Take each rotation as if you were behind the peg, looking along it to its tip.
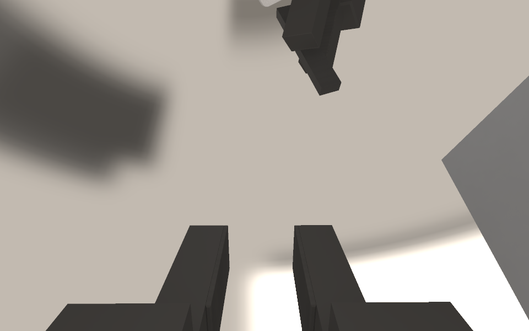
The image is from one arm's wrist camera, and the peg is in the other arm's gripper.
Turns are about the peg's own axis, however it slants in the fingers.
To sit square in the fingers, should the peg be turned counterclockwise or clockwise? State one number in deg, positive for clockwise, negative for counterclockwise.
+29
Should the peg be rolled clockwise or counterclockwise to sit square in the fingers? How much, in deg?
29 degrees clockwise
